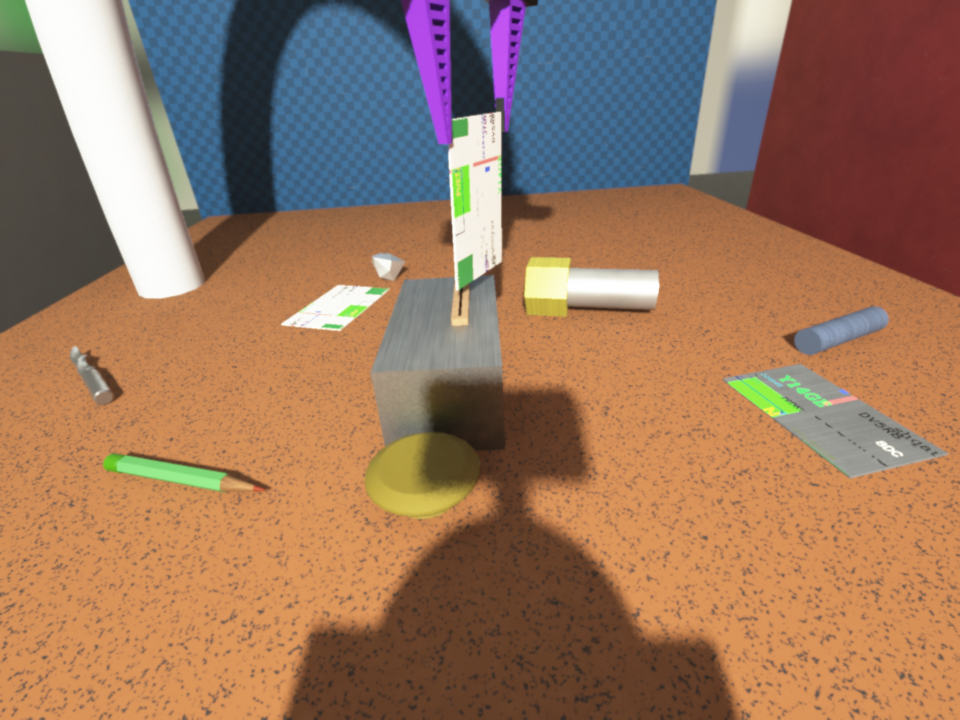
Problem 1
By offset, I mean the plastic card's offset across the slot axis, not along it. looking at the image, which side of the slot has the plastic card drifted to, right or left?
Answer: right
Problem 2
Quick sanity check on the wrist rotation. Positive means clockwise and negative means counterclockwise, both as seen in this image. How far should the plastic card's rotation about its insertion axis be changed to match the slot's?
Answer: -30°
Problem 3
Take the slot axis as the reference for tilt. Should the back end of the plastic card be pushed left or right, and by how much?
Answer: Left, 2°
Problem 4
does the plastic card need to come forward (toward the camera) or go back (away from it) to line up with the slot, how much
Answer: forward, 14.3 mm
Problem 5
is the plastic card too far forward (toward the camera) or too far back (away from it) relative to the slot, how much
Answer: too far back, 14.3 mm
